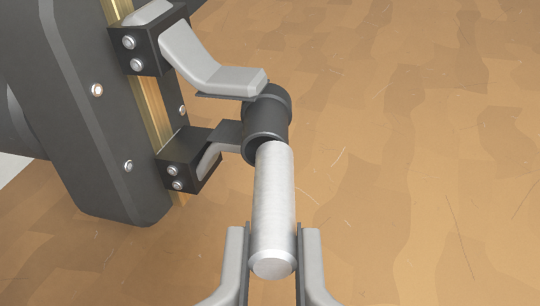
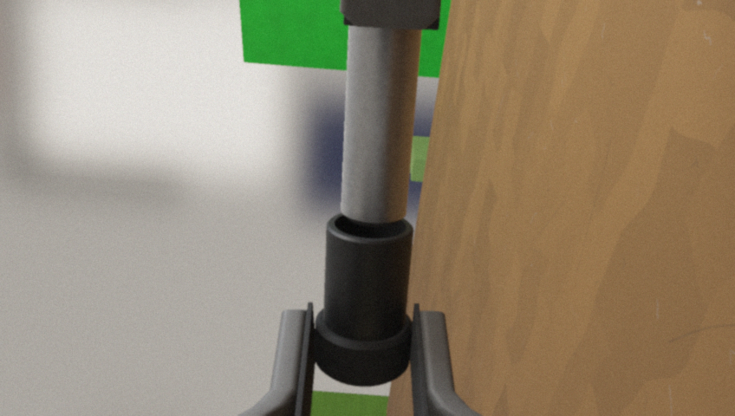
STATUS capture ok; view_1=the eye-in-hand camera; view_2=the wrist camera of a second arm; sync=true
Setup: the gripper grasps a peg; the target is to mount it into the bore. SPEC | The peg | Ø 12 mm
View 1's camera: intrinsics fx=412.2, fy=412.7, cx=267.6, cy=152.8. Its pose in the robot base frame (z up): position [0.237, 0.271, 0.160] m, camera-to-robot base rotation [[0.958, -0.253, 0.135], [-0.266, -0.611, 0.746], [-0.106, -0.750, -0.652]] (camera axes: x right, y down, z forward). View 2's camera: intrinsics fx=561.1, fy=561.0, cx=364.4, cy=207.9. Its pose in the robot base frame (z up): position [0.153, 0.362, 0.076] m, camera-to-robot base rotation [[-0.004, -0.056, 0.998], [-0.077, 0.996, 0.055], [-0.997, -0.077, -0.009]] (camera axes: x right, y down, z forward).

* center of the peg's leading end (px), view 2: (373, 217)
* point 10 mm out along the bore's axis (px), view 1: (263, 173)

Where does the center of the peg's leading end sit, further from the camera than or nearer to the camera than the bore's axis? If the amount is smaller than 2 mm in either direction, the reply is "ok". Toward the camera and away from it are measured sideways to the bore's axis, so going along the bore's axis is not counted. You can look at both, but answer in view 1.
ok
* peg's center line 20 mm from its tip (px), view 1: (273, 197)
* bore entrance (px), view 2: (370, 224)
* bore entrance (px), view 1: (264, 151)
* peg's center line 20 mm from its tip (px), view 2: (380, 109)
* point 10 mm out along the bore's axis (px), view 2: (373, 170)
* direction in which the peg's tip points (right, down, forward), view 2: [-0.05, 0.94, 0.34]
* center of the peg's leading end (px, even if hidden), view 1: (274, 152)
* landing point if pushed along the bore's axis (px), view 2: (373, 218)
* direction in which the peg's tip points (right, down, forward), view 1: [0.02, -0.64, 0.77]
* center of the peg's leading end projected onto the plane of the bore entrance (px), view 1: (274, 152)
